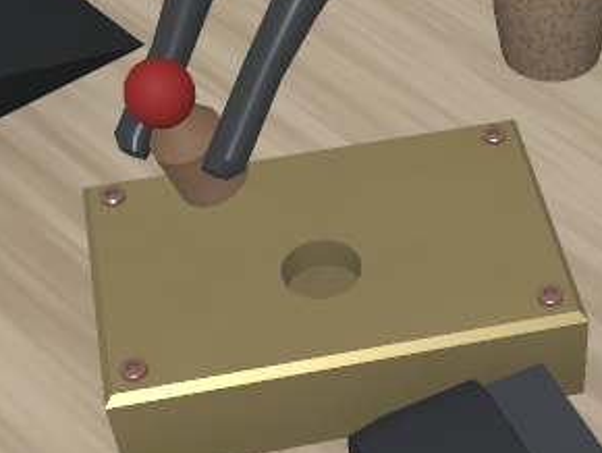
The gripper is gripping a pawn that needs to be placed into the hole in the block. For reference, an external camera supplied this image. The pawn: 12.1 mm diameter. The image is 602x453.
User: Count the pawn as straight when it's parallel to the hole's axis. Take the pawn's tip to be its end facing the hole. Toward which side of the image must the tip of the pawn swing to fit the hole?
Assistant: Left
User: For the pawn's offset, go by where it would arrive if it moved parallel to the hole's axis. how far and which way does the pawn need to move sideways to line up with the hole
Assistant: 15 mm right
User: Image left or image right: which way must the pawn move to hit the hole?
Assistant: Image right
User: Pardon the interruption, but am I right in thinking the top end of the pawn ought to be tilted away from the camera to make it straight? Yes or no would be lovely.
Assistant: Yes
